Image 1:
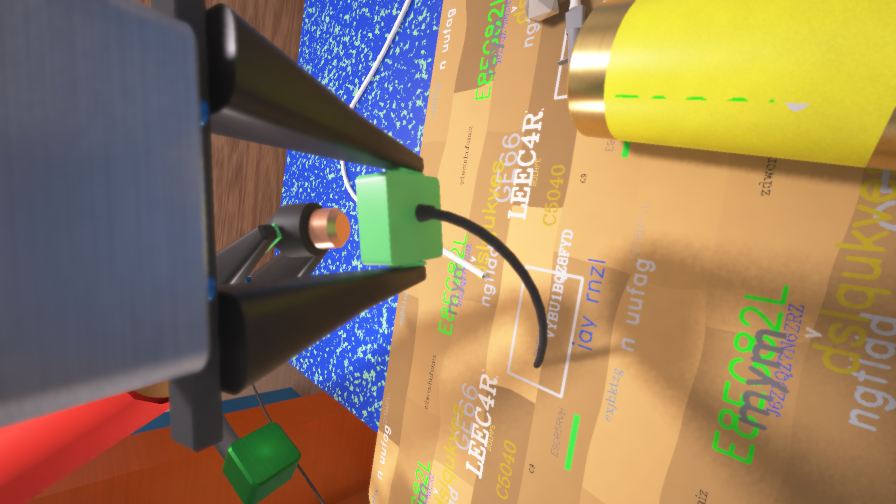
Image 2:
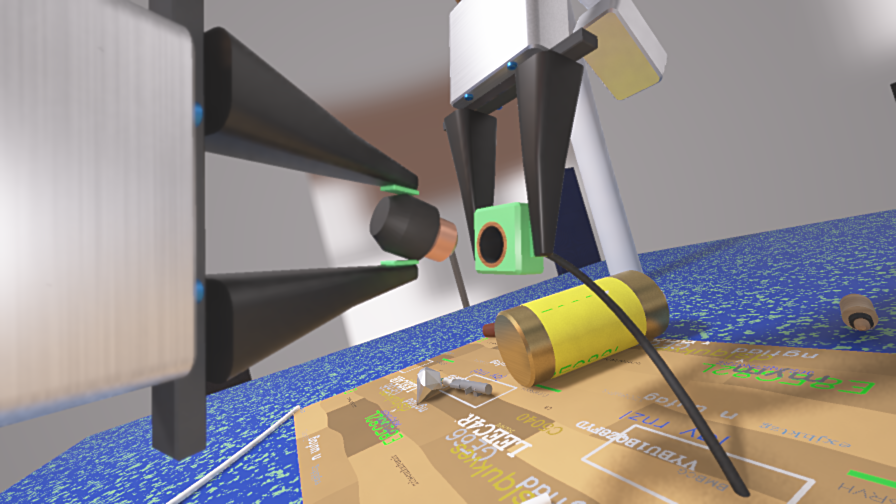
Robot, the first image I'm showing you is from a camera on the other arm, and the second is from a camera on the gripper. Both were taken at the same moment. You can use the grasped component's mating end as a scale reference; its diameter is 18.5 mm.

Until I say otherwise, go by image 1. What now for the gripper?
Swing the grasped component's rear end 18° to the far side, pivoting on its tip. Move the grasped component 4 mm toward the top of the picture. Then push it straight in.
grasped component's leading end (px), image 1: (343,227)
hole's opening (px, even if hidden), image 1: (388,215)
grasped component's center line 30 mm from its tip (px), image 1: (286,231)
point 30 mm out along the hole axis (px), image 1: (338,218)
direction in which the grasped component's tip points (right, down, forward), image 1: [0.97, -0.04, -0.25]
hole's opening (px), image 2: (491,244)
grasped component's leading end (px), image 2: (448,244)
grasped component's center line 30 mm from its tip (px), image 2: (389,220)
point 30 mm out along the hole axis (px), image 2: (439,244)
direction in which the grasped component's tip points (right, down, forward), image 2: [0.79, 0.31, 0.53]
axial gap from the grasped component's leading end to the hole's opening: 28 mm
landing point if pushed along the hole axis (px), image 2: (496,244)
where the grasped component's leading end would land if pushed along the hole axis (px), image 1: (389,225)
